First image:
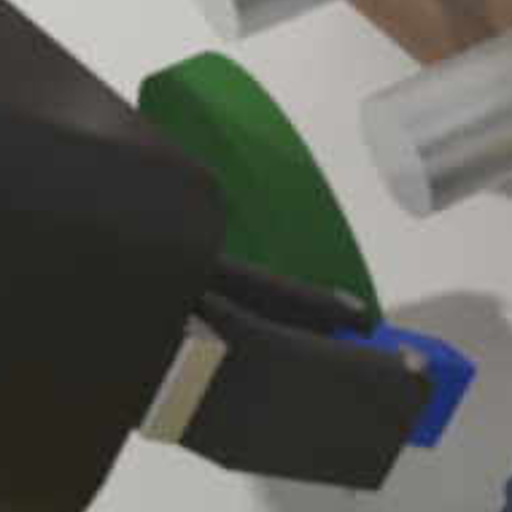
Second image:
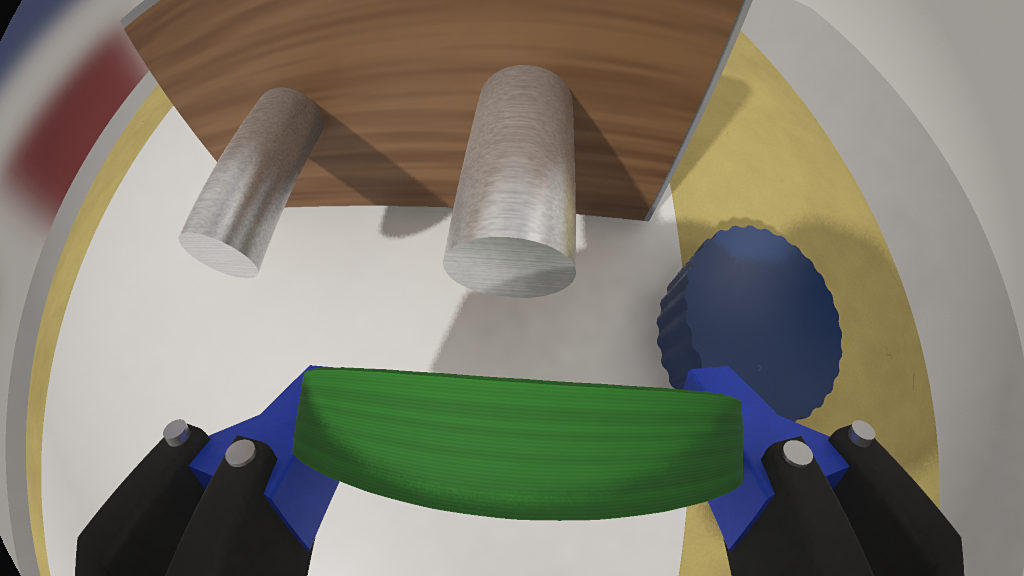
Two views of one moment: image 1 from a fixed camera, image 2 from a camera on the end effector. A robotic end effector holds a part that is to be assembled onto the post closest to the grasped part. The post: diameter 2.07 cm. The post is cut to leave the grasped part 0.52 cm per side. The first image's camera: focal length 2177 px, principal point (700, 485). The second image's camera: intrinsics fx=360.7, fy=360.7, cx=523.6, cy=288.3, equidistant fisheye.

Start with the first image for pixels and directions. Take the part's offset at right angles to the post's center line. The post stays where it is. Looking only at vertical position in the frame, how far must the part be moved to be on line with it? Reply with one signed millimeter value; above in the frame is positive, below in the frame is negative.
+3.9 mm

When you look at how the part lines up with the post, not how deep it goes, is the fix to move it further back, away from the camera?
Yes

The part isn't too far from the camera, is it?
No, it isn't.

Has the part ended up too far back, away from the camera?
No
